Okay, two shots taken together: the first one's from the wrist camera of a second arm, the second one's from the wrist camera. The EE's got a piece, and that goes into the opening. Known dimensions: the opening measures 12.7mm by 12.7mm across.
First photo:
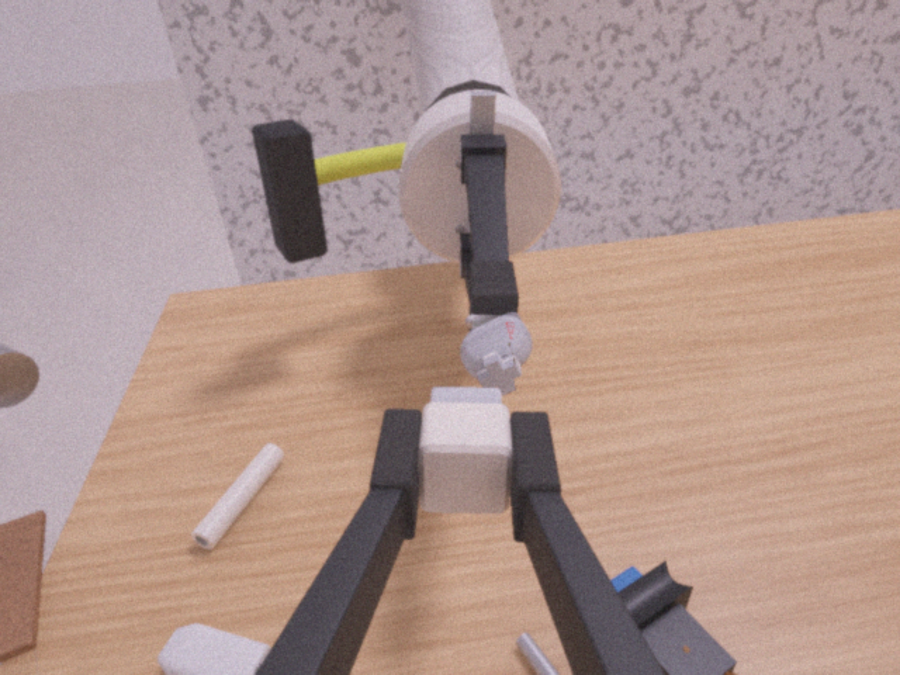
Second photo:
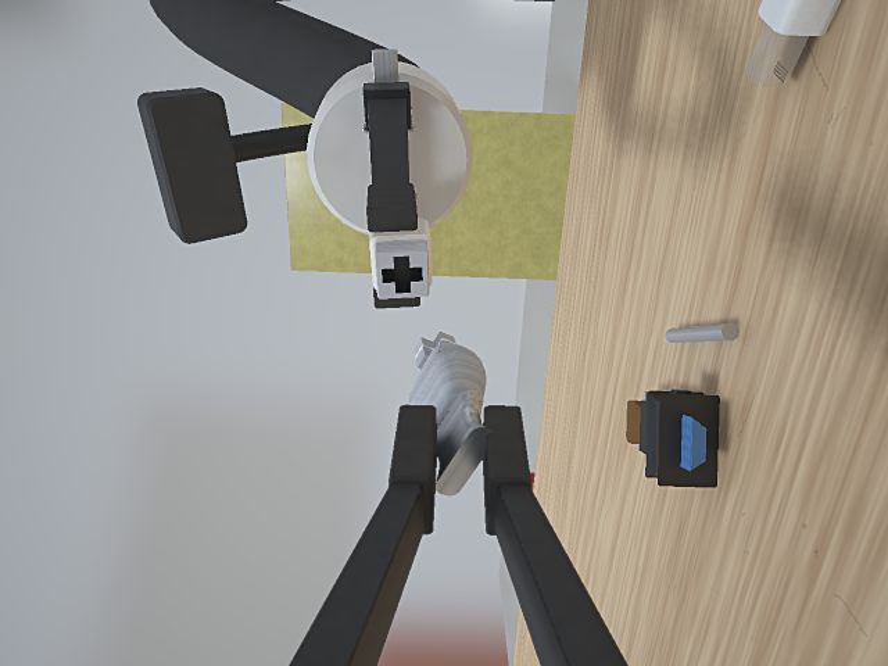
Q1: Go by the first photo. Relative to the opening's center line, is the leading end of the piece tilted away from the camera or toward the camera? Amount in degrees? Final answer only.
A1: 3.3 deg toward
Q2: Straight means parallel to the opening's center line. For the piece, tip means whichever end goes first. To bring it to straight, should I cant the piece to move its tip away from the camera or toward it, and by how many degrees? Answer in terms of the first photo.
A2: Tip away from the camera, 3.3°
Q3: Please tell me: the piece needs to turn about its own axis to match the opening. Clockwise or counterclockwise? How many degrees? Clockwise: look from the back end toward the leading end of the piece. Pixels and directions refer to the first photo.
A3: 29.0 deg counterclockwise
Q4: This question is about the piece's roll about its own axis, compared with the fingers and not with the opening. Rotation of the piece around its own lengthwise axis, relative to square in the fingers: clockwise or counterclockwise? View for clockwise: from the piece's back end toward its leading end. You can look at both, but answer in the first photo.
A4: Clockwise
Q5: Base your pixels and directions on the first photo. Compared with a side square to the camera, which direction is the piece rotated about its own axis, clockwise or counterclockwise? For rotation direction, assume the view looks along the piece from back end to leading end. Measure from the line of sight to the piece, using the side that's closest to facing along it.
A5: Clockwise
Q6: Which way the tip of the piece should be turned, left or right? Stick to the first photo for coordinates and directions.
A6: It should be turned to the left.
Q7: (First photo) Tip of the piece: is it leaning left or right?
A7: Right.
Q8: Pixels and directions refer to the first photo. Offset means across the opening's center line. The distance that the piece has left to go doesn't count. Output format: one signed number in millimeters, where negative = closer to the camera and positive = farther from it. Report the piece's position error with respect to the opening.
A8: 8.9
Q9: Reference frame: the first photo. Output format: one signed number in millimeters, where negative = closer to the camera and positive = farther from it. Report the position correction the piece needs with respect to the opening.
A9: -8.9
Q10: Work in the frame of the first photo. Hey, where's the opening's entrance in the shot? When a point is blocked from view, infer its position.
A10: (465, 414)
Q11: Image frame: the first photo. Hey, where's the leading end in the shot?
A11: (500, 378)
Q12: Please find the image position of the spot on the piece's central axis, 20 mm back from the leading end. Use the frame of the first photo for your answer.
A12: (495, 346)
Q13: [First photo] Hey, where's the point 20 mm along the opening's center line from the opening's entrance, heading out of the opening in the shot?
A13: (466, 369)
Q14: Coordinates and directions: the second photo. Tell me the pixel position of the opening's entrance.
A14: (402, 275)
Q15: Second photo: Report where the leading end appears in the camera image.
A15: (436, 350)
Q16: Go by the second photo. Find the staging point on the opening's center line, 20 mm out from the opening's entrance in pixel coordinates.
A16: (404, 306)
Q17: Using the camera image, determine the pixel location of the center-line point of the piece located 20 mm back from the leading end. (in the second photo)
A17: (447, 392)
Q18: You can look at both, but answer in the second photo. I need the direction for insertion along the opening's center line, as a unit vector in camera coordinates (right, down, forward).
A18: [-0.09, -0.53, 0.84]
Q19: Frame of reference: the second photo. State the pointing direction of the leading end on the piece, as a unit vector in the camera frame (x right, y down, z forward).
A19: [-0.15, -0.50, 0.85]
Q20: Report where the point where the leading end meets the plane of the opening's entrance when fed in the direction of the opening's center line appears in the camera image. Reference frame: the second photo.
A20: (429, 301)
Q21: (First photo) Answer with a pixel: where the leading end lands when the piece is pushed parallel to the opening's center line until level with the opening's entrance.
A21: (504, 441)
